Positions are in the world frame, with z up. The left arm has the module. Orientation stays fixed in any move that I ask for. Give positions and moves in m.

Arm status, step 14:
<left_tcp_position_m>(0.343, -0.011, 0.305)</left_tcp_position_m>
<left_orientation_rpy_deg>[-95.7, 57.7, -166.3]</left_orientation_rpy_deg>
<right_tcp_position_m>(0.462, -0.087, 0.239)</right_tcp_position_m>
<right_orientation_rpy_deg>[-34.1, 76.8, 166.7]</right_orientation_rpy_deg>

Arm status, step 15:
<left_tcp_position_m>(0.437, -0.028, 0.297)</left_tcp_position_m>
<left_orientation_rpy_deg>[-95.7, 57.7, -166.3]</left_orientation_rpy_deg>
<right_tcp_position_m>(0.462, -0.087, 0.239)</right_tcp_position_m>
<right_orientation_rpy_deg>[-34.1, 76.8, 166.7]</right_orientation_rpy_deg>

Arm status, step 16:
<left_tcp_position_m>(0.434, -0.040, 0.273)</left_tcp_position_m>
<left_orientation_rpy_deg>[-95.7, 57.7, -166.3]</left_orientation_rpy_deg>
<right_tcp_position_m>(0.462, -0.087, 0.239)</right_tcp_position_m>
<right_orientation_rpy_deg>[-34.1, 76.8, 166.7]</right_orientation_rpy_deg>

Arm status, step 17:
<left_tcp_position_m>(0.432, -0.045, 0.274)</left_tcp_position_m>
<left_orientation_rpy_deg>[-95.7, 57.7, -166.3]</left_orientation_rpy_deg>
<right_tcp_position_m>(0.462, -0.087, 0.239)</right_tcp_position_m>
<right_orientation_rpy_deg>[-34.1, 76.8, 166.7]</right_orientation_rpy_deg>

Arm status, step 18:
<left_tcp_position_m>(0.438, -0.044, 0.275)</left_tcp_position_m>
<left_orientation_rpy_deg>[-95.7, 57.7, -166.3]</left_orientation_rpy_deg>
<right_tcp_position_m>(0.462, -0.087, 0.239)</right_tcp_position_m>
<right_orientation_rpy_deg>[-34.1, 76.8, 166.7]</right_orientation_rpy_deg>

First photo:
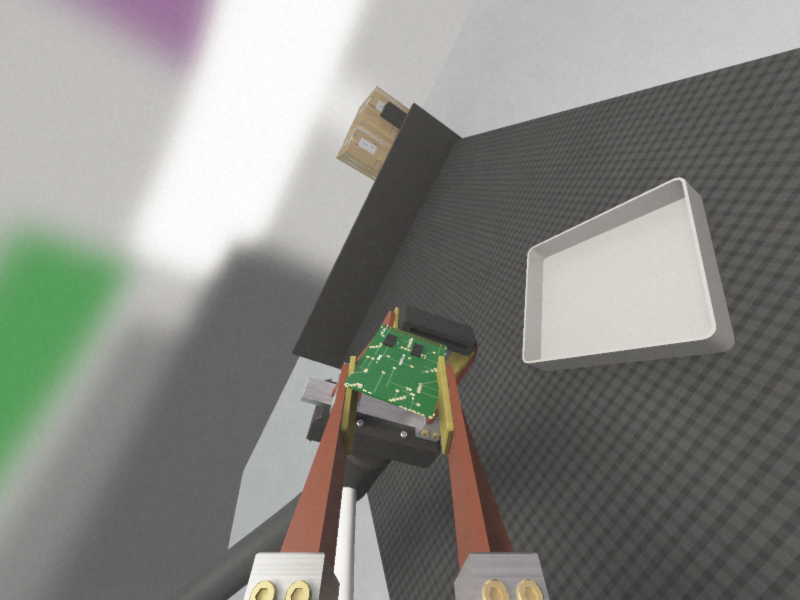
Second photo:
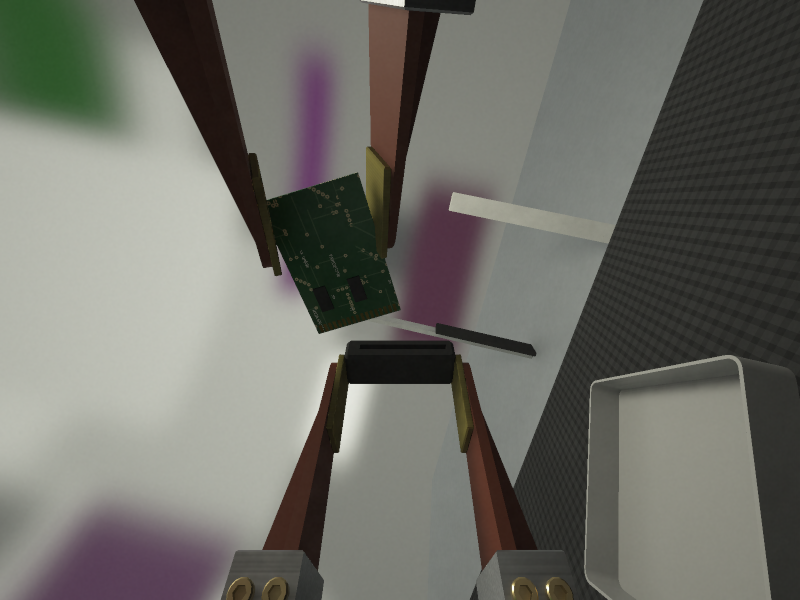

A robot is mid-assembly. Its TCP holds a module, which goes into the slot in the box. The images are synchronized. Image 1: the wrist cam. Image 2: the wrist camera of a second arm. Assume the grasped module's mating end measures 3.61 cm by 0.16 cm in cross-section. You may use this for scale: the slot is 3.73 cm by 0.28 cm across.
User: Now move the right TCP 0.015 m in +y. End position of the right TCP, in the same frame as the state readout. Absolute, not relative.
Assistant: (0.462, -0.072, 0.239)
